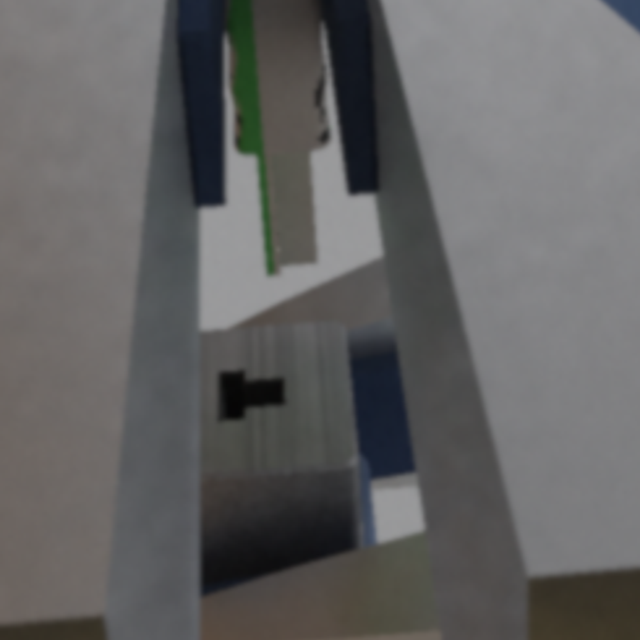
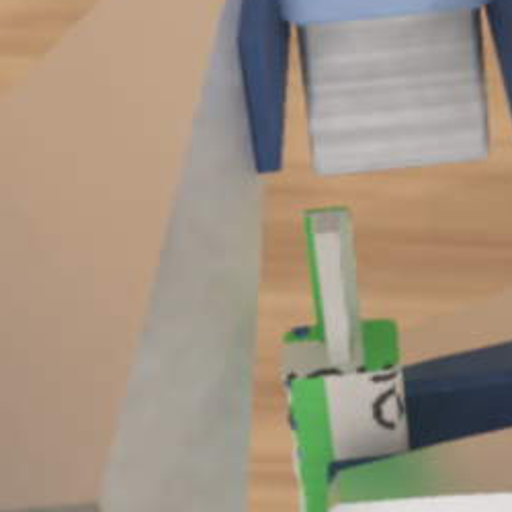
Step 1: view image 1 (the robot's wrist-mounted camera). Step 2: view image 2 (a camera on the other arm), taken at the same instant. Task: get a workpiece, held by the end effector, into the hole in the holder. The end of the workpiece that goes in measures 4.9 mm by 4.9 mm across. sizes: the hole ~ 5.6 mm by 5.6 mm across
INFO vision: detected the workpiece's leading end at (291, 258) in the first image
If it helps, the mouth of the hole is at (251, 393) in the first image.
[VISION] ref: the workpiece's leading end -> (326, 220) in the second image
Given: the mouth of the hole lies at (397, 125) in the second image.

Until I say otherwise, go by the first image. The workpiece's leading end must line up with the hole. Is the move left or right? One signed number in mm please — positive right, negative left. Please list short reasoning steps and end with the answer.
Tip at (291, 258), hole at (251, 393)
Gap along the axis ≈ 7.8 mm
Pushed straight in, it lands at (296, 324)
Its miss has a component of 50.6 px right
Scale that way ≈ 10.71 px/mm
Offset = 50.6 / 10.71 = 4.7 mm
So: -4.7
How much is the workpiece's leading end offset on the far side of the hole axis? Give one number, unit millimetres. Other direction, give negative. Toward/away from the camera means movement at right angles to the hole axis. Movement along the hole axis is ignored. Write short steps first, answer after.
The first image: tip at (291, 258), hole at (251, 393)
The second image: tip at (326, 220), hole at (397, 125)
Let g be the gap along the axis, d the offset away from the first image's camera, and s the offset to the right in the first image
s ≈ 4.7 mm
In the first image it looks 11.4 mm out along the axis: 0.73 g + 0.68 d - 0.02 s = 11.4
In the second image it looks -8.5 mm across the axis (right is positive): -1.0 d - 0.02 s = -8.5
Solving: g = 7.9 mm, d = 8.4 mm
So: 8.4
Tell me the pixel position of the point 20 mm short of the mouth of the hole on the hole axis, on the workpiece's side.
(234, 210)
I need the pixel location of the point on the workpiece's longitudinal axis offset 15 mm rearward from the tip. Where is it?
(281, 122)
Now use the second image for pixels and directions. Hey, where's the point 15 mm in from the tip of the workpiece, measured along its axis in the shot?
(339, 339)
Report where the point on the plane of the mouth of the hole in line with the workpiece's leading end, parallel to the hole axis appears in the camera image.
(318, 154)
